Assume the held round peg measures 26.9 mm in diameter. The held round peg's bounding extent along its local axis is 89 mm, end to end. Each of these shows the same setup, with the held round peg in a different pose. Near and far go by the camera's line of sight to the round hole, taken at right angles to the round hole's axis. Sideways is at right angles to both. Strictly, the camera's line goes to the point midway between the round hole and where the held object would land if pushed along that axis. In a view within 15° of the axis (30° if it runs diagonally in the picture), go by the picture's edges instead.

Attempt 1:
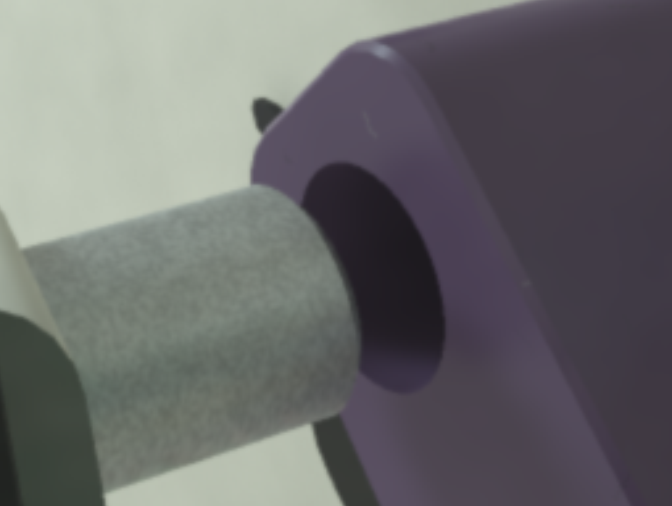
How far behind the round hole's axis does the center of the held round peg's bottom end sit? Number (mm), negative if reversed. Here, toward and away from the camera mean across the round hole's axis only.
0.1
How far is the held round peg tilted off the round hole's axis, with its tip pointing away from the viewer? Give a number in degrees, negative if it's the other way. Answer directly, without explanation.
0
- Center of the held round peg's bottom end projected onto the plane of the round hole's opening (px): (366, 275)
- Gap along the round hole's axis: 9.3 mm

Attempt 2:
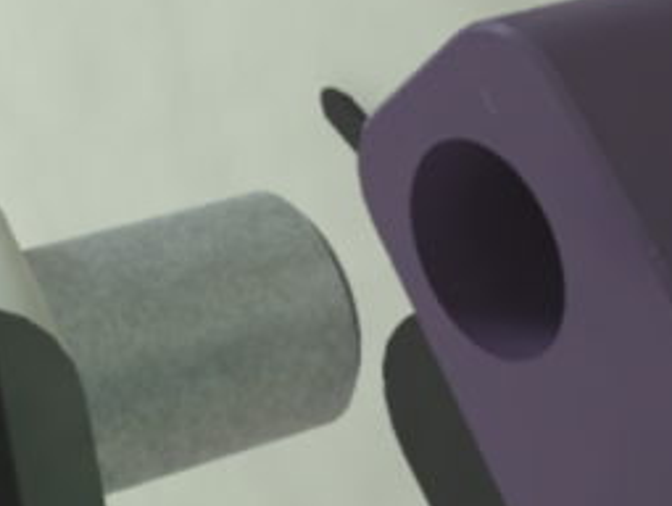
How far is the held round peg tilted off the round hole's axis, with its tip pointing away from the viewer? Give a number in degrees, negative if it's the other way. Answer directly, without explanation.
0
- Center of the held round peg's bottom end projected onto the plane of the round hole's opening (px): (481, 247)
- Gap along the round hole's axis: 26.2 mm
